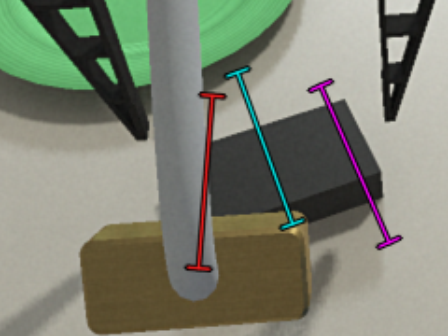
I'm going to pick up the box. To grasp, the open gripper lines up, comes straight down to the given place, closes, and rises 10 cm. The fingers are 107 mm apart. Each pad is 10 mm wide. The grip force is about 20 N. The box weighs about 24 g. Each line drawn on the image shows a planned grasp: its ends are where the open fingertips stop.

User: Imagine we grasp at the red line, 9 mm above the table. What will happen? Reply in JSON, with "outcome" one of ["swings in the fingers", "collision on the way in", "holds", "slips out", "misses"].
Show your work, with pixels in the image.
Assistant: Open fingertips: (212, 95) and (198, 268)
Way in: clear.
The fingers overlap it by 12 mm from their tips.
Width at the pads: 52 mm
Once gripped, the pads press on it about 5° from head-on.
Weight: about 24 g
Center of mass: (281, 175), 38 mm horizontally from the middle of where it's gripped
The pads can hold that.
Answer: {"outcome": "holds"}
